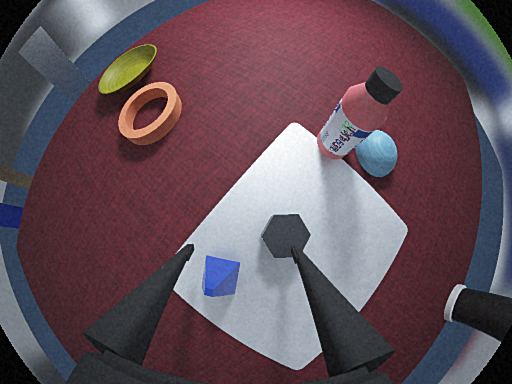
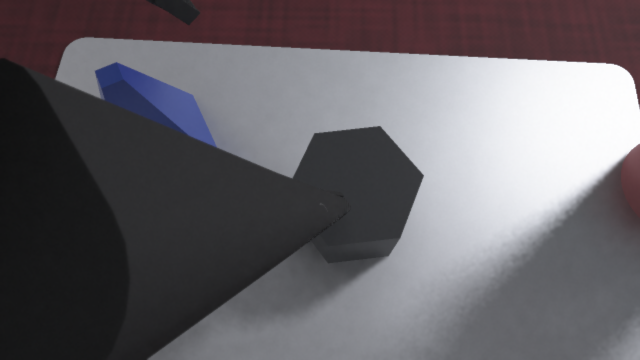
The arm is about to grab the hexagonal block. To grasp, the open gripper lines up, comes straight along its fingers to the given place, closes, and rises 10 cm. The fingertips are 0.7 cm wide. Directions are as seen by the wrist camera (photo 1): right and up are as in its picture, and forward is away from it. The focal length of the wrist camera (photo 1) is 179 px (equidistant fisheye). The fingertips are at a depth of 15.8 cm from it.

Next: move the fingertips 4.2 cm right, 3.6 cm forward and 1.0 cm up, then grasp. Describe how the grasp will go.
It's held firmly, and lifts cleanly.

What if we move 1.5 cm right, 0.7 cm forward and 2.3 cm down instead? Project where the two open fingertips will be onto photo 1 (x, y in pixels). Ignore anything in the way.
(212, 266) and (303, 267)

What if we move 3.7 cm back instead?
(178, 260) and (300, 264)
